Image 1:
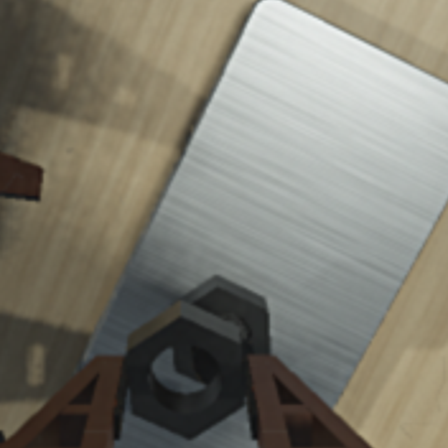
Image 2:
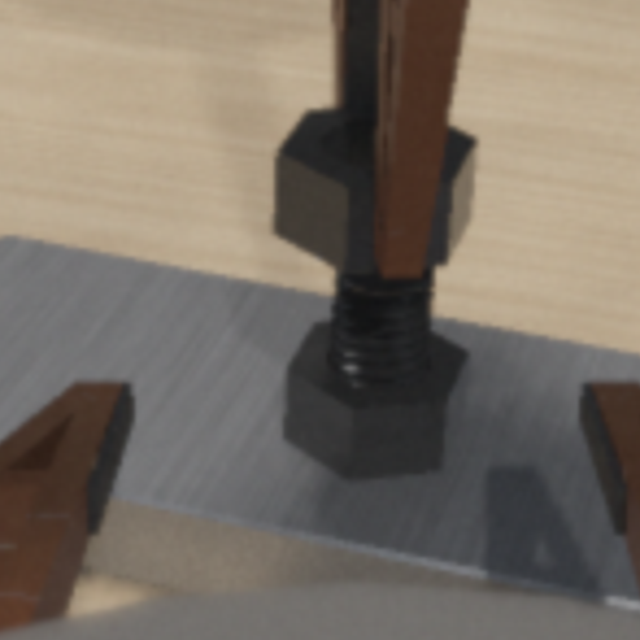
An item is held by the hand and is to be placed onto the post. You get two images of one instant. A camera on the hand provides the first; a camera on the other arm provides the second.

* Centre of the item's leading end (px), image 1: x=185, y=360
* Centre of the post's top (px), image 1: x=223, y=361
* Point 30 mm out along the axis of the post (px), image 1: x=229, y=420
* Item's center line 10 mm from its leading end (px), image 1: x=185, y=378
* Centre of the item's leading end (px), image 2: x=372, y=228
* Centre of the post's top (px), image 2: x=385, y=265
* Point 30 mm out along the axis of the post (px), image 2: x=400, y=20
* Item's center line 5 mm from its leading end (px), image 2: x=375, y=187
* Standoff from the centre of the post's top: 9 mm
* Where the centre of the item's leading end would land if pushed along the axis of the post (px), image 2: x=368, y=297
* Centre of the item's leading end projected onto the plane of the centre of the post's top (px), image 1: x=185, y=345
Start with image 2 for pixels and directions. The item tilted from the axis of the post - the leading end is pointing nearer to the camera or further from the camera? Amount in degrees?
0 deg
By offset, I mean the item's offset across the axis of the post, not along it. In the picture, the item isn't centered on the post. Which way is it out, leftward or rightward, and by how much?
Leftward, 2 mm
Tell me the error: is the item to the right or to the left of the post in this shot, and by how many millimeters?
To the left, 2 millimeters
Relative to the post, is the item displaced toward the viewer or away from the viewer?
Toward the viewer
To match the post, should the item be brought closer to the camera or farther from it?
Farther
